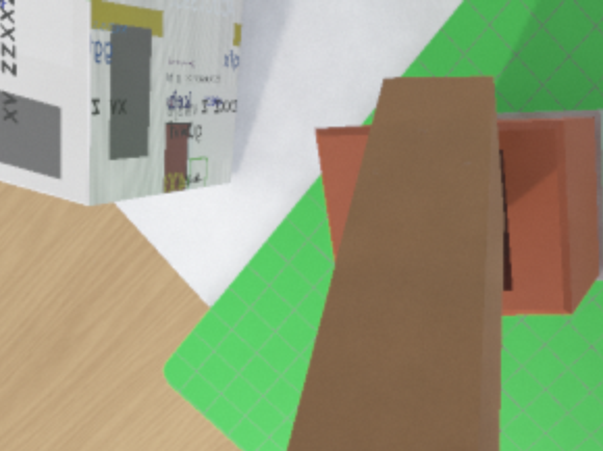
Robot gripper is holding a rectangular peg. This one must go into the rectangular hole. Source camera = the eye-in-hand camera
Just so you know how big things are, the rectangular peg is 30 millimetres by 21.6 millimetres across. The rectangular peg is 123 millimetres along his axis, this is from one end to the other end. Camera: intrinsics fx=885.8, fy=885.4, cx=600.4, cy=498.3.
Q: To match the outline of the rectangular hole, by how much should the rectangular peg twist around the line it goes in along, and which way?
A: Anticlockwise, 3°.

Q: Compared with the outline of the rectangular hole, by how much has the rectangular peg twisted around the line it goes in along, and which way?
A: Clockwise, 3°.

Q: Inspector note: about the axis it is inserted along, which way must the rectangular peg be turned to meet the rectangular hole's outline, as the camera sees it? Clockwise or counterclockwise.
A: counterclockwise

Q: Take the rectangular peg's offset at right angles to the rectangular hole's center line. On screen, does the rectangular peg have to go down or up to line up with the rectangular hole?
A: Down

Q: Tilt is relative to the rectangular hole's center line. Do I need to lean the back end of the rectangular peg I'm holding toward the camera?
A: No.

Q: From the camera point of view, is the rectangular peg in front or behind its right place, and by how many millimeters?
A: In front, 5.3 mm

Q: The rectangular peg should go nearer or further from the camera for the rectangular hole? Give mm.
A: Further, 5.3 mm.

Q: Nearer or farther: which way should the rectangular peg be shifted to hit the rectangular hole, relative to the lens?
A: Farther

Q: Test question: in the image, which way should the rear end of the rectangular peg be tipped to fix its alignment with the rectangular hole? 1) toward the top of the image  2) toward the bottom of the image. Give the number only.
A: 1
